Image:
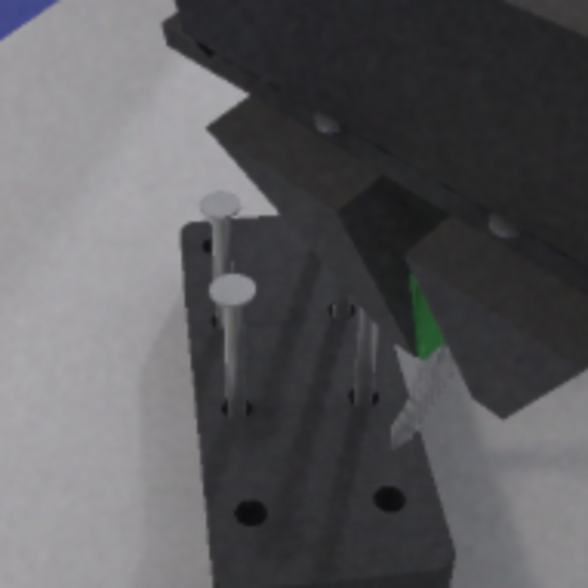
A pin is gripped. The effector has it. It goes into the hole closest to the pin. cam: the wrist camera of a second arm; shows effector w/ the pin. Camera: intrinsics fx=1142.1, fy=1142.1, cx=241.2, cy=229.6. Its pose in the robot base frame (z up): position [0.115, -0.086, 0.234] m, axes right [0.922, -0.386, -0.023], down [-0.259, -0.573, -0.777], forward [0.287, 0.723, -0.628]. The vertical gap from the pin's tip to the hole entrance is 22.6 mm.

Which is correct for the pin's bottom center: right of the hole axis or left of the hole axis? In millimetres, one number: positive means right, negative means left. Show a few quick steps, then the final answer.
Bottom at (391, 448), hole at (389, 499)
Gap along the axis ≈ 22.6 mm
Pushed straight in, it lands at (385, 514)
Its miss has a component of 2.6 px left
Scale that way ≈ 4.47 px/mm
Offset = 2.6 / 4.47 = 0.6 mm
=> -0.6

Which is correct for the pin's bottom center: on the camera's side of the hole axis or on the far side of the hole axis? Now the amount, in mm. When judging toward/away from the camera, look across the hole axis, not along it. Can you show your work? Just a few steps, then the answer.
Bottom at (391, 448), hole at (389, 499)
Gap along the axis ≈ 22.6 mm
Pushed straight in, it lands at (385, 514)
Its miss has a component of 15.3 px towards the camera
Scale that way ≈ 3.58 px/mm
Offset = 15.3 / 3.58 = 4.3 mm
=> Camera's side, 4.3 mm

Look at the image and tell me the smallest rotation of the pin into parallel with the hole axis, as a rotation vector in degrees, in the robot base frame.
[-16, -7, 0]

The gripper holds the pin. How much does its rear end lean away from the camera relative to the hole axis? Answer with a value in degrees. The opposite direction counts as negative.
-10

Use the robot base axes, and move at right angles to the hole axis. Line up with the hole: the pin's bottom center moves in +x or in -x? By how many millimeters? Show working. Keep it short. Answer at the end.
Move right ≈ 0.6 mm, along [0.84, -0.54, 0.00]
Move away from the camera ≈ 4.3 mm, along [0.54, 0.84, 0.00]
x: 0.6 × 0.84 + 4.3 × 0.54 = 2.8 mm
=> +x, 2.8 mm

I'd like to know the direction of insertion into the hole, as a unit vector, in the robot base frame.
[0.00, 0.00, -1.00]

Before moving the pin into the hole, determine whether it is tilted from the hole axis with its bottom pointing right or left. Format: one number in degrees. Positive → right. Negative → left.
-15

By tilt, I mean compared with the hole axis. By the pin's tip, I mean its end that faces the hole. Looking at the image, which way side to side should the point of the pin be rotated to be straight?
Right

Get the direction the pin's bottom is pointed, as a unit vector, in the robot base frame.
[-0.12, 0.28, -0.95]
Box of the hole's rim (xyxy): [373, 485, 406, 512]
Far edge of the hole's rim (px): (390, 486)
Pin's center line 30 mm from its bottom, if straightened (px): (400, 347)
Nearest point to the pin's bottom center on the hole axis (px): (395, 433)
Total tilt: 18°
